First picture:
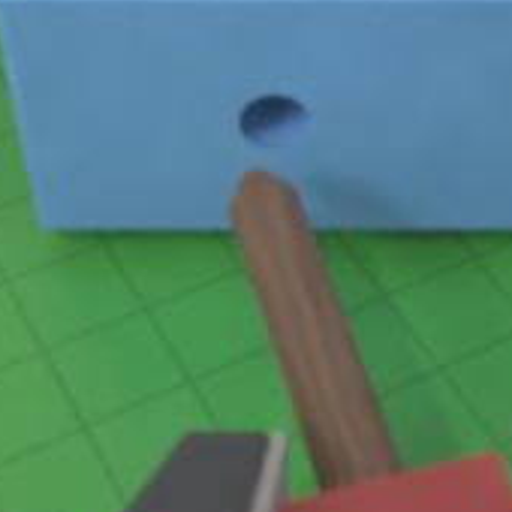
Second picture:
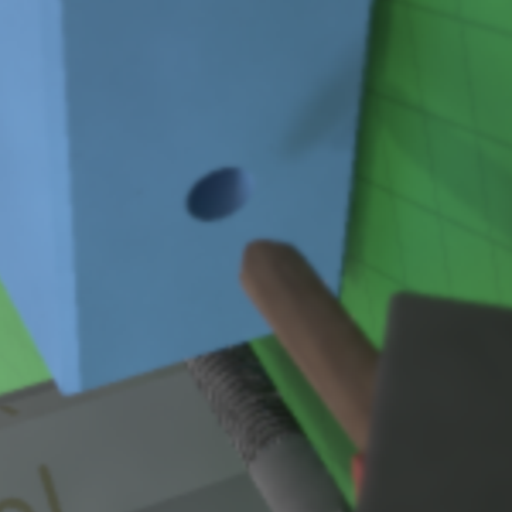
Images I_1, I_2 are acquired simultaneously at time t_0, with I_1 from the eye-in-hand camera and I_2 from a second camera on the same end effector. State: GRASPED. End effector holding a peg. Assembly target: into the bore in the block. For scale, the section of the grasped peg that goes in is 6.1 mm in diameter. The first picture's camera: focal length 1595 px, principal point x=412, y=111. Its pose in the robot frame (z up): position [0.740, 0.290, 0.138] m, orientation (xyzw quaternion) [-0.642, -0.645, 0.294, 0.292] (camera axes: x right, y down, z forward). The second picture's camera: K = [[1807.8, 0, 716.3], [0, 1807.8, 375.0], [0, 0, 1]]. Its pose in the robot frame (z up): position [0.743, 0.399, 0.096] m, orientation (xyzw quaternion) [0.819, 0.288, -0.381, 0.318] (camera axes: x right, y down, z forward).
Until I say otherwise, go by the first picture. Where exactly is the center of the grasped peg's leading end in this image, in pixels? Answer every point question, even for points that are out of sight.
x=255, y=180
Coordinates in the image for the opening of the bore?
x=276, y=123
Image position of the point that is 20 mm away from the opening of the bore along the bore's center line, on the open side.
x=260, y=290
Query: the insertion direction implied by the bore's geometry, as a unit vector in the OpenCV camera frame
[0.00, -0.66, 0.75]
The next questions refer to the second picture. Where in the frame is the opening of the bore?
x=220, y=194
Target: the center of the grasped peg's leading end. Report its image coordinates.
x=258, y=252
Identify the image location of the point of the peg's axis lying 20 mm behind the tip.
x=344, y=365
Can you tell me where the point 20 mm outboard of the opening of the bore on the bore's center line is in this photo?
x=318, y=348
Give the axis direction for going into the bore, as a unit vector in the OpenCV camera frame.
[-0.54, -0.71, 0.44]
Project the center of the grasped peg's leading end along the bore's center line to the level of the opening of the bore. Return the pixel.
x=227, y=203
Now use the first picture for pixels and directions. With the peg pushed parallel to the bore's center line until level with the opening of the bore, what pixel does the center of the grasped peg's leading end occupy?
x=260, y=129
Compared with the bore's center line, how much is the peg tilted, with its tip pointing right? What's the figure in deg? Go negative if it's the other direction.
-16
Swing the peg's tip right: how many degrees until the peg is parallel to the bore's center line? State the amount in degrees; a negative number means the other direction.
16
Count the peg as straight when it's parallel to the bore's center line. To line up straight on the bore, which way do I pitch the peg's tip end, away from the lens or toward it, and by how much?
Toward the lens, 7°
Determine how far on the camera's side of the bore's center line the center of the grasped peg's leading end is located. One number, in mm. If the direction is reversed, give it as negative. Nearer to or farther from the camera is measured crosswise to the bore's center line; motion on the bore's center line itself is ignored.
-0.9
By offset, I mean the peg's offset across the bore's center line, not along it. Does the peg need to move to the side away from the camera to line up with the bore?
No
